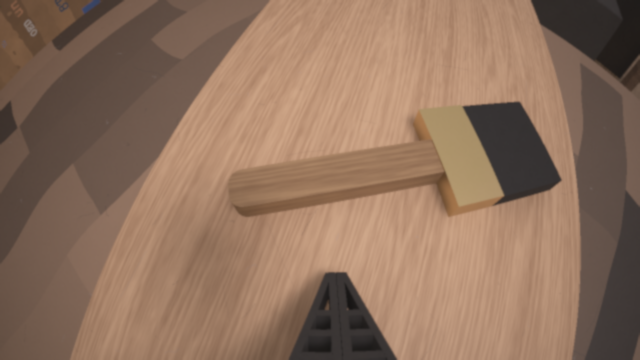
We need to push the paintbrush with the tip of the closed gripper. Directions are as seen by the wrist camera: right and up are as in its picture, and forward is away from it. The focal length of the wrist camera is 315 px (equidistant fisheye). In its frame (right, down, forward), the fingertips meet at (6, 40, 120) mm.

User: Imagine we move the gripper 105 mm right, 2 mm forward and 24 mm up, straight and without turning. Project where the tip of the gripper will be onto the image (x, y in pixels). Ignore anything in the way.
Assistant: (551, 212)

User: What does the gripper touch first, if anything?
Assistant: Nothing

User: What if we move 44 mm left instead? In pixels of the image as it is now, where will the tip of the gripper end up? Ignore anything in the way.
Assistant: (226, 278)

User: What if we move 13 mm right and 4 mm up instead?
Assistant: (369, 271)
